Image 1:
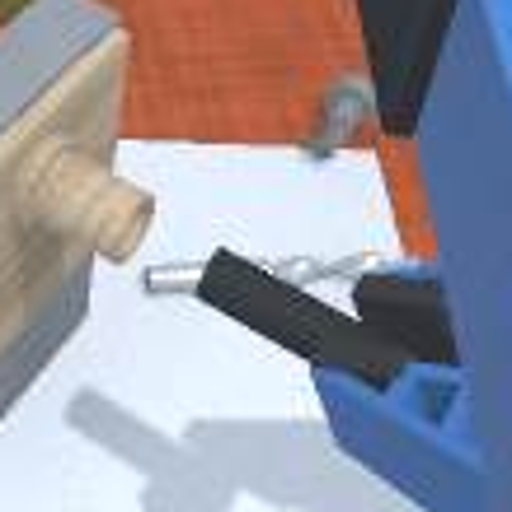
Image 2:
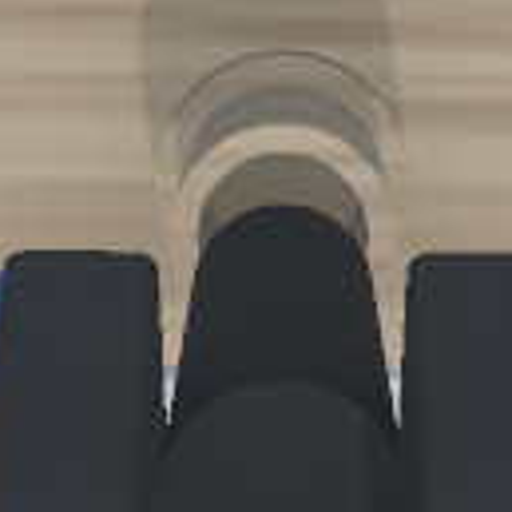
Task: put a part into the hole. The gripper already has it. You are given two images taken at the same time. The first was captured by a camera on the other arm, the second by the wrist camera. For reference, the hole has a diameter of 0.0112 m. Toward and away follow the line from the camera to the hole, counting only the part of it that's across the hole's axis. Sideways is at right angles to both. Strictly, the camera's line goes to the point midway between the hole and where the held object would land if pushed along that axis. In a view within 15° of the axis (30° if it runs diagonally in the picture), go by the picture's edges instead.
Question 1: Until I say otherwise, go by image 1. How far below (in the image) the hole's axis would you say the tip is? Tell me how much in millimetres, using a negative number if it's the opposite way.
0

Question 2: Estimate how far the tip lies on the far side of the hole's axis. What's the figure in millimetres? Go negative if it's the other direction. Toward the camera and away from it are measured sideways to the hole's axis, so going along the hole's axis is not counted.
0
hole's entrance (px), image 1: [135, 230]
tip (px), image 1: [210, 273]
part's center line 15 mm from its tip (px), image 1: [283, 313]
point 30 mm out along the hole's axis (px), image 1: [277, 310]
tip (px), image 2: [282, 292]
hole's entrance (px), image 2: [282, 237]
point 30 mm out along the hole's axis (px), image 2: [282, 357]
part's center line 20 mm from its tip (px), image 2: [282, 390]
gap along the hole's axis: 16 mm
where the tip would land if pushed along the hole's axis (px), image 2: [282, 234]
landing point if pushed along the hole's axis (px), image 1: [135, 231]
